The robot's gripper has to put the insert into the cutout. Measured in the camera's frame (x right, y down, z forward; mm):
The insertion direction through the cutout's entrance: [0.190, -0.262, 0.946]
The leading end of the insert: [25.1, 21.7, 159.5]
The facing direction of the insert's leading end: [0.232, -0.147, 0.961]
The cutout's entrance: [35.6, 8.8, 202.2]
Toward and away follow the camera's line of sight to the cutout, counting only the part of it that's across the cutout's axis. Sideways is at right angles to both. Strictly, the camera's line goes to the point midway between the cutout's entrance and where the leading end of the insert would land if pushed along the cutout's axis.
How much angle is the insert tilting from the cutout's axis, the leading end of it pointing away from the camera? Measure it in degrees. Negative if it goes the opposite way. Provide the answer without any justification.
6.5
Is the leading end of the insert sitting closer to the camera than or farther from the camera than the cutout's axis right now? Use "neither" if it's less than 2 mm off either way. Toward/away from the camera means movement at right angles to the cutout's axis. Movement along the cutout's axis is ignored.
neither
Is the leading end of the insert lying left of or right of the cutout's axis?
left
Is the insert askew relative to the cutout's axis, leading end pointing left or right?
right
